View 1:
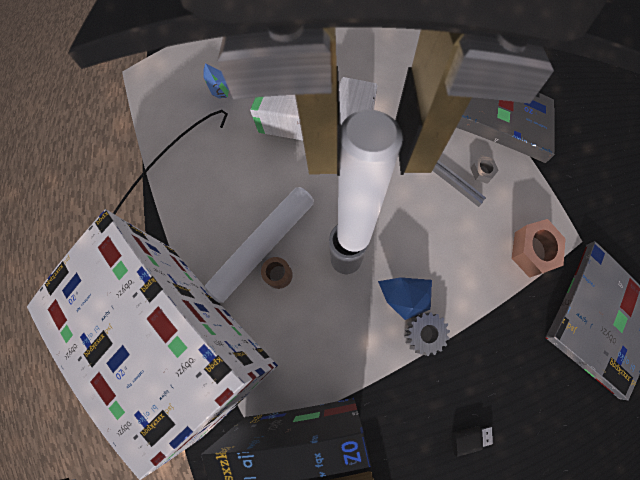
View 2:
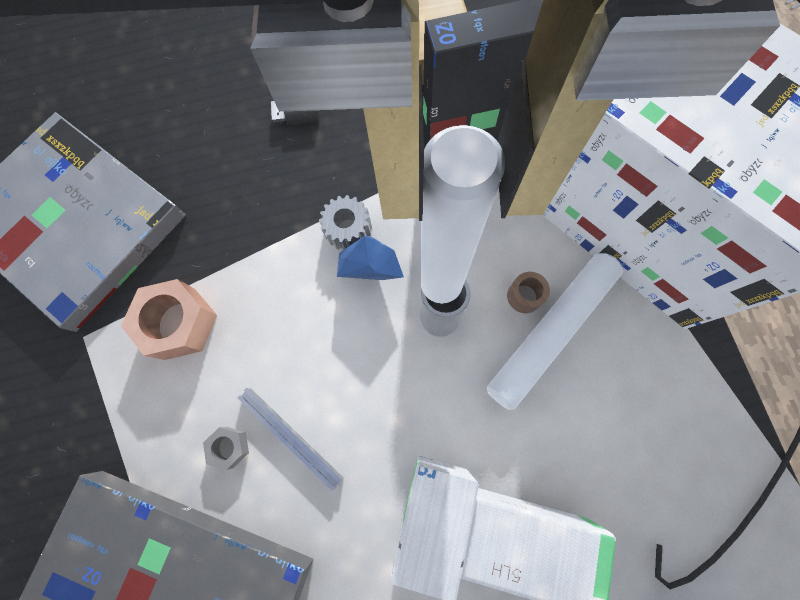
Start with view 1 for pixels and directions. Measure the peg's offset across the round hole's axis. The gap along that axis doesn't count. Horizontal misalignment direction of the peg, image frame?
right
